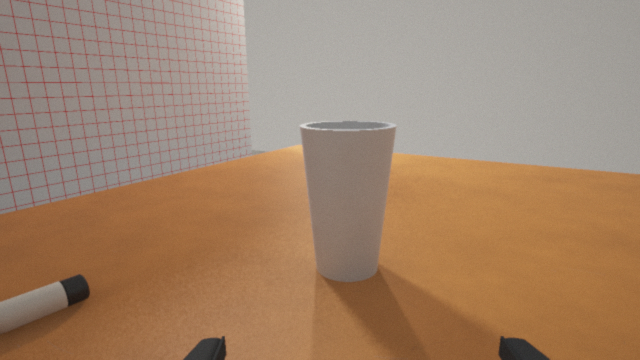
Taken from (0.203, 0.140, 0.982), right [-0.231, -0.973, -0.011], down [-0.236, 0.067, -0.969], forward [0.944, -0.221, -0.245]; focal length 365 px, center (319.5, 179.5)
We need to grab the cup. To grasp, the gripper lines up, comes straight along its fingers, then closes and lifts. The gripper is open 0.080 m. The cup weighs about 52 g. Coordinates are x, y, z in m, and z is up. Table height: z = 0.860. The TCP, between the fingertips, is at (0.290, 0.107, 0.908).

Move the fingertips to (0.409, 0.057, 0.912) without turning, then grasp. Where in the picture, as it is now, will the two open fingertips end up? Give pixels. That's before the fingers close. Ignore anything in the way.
(310, 201) and (437, 201)

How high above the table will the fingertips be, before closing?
0.052 m

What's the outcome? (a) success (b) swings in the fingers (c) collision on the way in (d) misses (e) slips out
e
